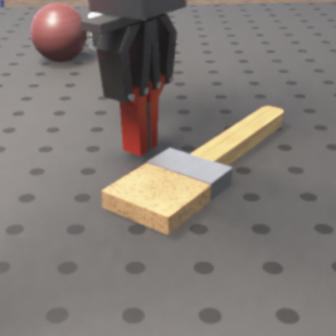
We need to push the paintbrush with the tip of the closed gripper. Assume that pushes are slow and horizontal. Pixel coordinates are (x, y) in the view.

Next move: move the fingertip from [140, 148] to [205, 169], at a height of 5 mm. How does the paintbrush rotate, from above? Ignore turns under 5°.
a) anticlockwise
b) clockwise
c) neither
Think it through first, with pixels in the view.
In the view, it goes mostly right.
The center of mass is at [200, 166].
The push's line passes through the center of mass.
Pushing right, through the center of mass, slides it with almost no turn.
Answer: c
